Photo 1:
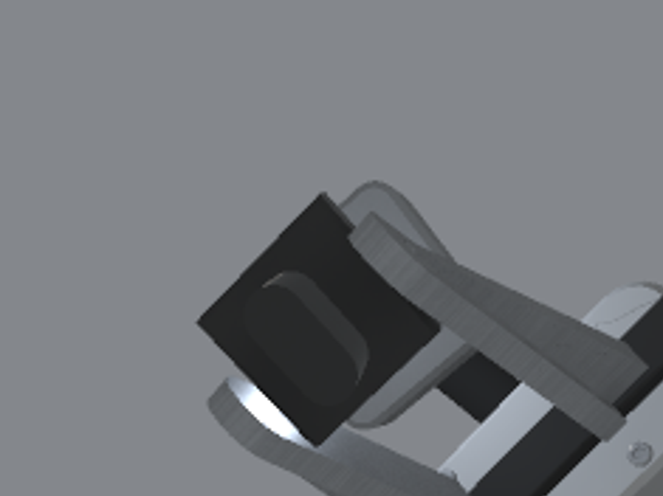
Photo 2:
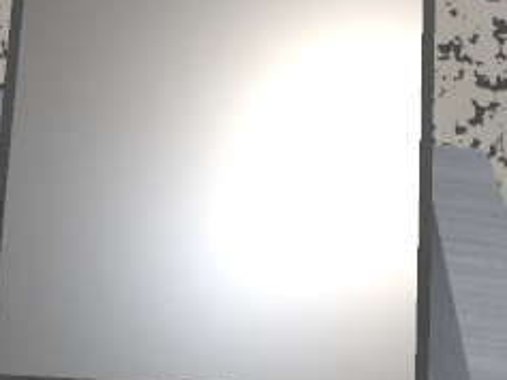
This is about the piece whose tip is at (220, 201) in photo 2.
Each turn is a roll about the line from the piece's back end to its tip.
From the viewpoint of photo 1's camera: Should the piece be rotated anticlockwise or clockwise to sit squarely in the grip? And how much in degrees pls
4° anticlockwise
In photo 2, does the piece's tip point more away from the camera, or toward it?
Away
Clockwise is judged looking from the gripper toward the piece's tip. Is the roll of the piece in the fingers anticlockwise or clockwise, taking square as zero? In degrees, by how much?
4° anticlockwise
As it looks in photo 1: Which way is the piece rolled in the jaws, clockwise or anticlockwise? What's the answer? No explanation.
Clockwise
